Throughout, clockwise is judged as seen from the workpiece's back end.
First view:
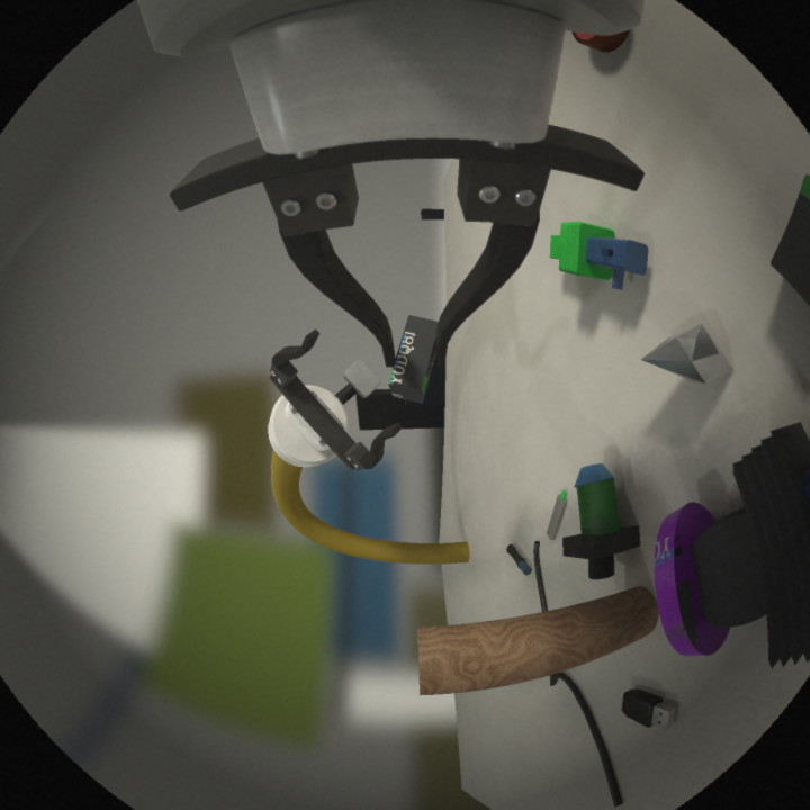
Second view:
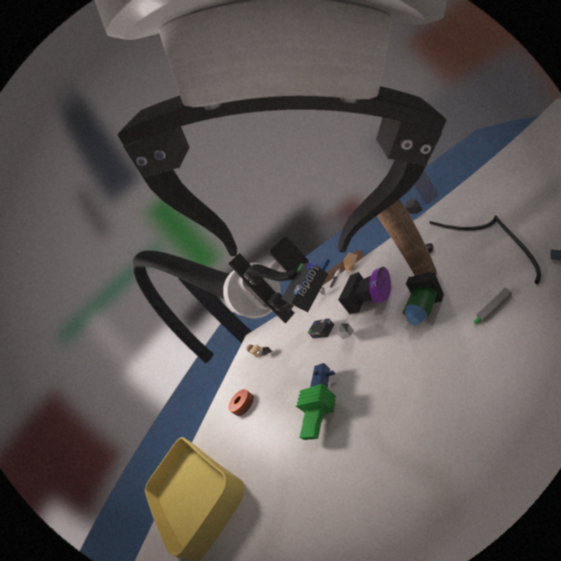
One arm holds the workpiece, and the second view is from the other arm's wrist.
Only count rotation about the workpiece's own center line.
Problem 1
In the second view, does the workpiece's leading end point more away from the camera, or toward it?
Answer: toward

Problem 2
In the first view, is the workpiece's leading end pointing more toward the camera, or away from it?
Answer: away

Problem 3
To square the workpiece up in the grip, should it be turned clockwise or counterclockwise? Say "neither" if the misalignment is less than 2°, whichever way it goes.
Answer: counterclockwise
